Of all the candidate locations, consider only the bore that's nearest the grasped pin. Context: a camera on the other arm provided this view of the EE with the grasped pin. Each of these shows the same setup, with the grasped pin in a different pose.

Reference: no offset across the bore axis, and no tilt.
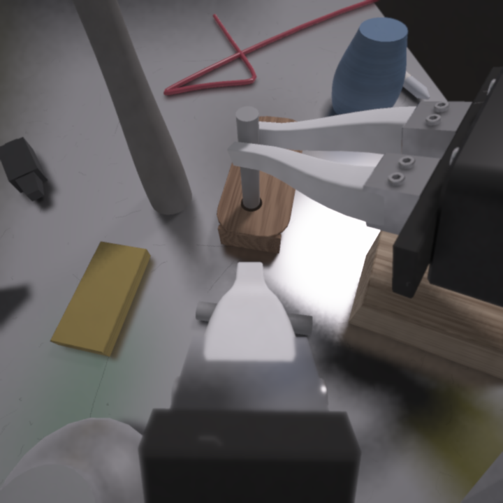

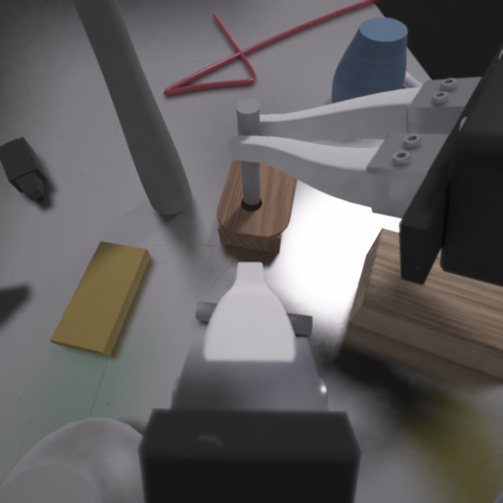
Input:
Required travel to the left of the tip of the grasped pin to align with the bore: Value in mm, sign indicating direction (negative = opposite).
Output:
0.4

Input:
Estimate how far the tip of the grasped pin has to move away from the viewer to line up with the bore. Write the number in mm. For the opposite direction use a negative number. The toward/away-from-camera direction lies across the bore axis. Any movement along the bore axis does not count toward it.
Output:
0.4

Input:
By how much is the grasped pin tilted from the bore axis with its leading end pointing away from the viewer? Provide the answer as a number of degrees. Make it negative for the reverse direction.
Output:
0
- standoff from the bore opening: 5.1 mm

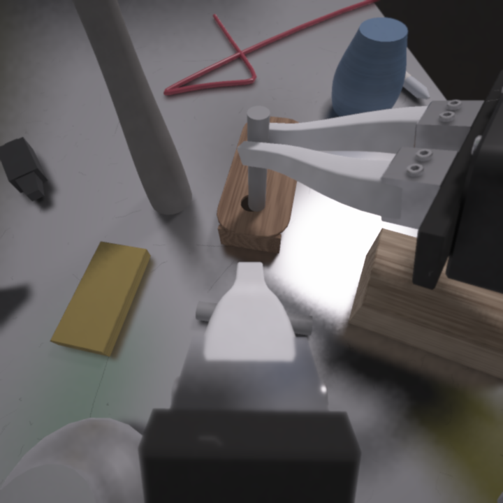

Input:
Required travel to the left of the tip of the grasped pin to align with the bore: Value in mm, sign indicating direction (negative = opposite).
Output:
3.3

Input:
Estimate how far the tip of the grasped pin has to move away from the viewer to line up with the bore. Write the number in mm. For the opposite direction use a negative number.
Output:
2.3

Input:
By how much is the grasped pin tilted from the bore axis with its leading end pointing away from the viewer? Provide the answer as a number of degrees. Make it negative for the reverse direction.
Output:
-3
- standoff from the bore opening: 0.6 mm

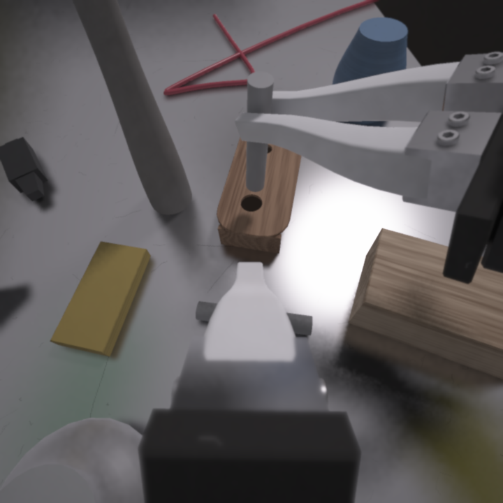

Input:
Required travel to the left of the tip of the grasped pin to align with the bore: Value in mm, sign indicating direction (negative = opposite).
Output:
2.5

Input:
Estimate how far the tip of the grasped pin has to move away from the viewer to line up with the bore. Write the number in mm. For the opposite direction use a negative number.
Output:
2.4

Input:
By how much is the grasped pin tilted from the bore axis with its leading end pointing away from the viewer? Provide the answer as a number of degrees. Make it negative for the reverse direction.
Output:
2
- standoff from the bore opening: 19.2 mm

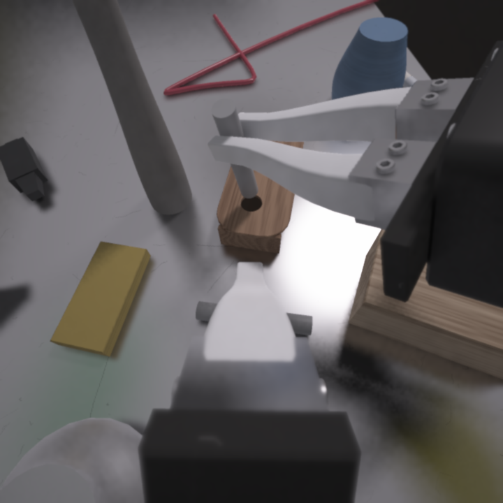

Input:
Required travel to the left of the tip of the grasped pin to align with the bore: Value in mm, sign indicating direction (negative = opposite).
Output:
-0.8

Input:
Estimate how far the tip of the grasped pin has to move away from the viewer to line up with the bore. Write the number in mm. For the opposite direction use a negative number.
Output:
0.0

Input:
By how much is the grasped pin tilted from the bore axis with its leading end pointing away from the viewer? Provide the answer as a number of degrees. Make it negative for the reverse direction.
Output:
7
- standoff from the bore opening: 11.4 mm

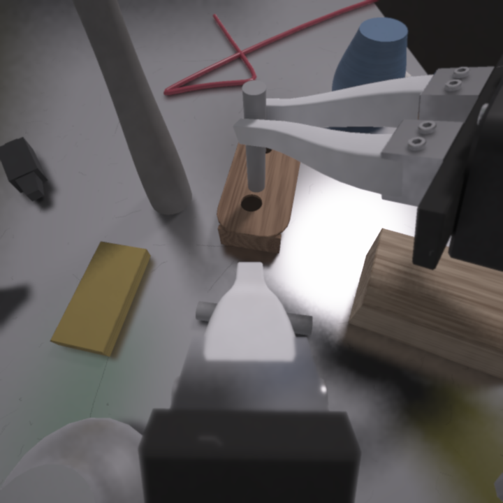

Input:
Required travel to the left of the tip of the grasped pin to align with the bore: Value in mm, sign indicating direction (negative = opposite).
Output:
3.4

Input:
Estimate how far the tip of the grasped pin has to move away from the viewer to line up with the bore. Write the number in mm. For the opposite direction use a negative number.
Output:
-4.5

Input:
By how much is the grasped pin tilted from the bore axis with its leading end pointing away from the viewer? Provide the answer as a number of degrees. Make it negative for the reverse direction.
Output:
0
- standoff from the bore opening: 10.3 mm

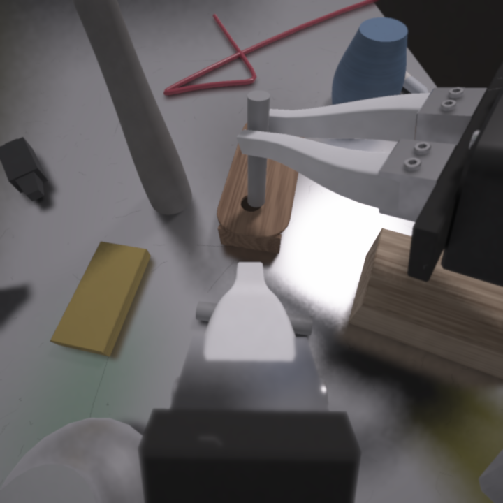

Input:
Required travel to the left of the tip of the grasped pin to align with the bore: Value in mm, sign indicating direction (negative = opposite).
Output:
3.0

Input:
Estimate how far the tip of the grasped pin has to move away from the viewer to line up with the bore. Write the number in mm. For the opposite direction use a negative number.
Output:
3.2

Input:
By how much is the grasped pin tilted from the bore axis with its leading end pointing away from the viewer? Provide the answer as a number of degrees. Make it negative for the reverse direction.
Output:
-10
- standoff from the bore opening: 5.3 mm

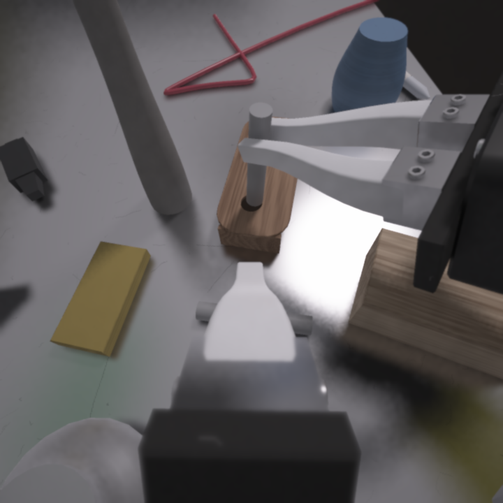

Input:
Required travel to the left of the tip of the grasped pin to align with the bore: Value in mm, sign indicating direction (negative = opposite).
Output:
2.1

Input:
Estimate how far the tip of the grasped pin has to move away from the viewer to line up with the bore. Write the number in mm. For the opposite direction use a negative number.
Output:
-0.4

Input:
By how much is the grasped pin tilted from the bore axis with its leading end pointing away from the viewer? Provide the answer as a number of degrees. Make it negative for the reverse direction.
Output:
0
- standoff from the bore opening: 2.6 mm
